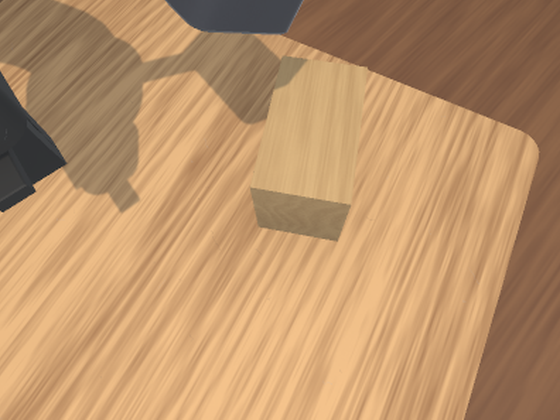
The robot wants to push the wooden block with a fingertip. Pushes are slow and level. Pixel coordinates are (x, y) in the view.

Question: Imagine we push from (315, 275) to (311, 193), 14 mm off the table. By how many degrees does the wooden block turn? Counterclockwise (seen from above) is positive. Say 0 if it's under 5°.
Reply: 0
